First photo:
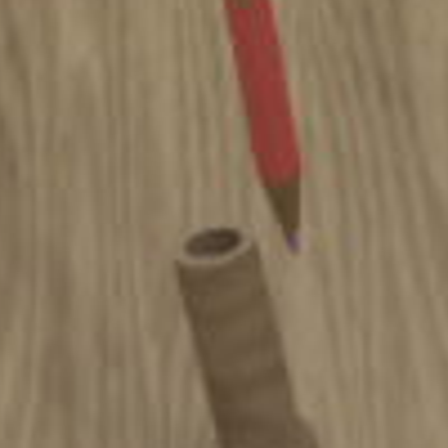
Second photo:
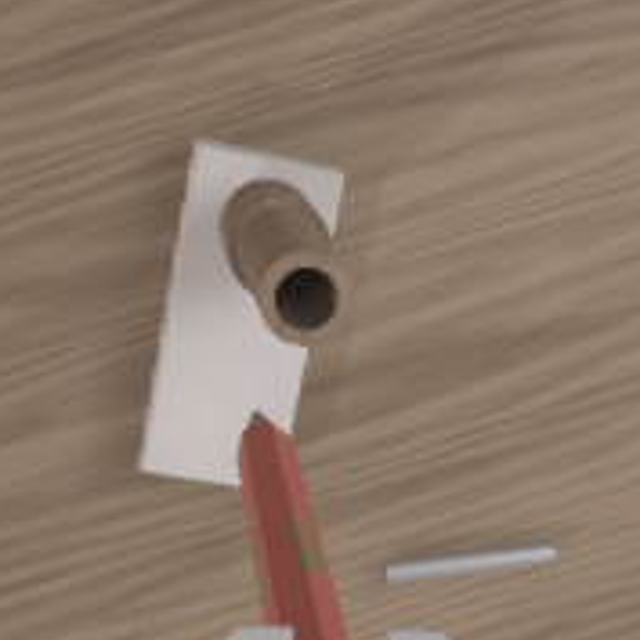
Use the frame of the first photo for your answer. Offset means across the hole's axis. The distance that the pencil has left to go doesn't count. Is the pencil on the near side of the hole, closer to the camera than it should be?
Yes
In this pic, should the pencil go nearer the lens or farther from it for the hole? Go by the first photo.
Farther
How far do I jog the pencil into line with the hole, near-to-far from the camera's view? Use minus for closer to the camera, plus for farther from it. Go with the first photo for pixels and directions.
+13.3 mm
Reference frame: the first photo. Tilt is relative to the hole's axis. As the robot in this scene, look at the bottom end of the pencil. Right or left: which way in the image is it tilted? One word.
left
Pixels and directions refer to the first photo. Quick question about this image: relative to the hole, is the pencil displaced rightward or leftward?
It's displaced rightward.
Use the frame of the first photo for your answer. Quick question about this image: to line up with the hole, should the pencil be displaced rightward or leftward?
It should be displaced leftward.
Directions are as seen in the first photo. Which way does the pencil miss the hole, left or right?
right
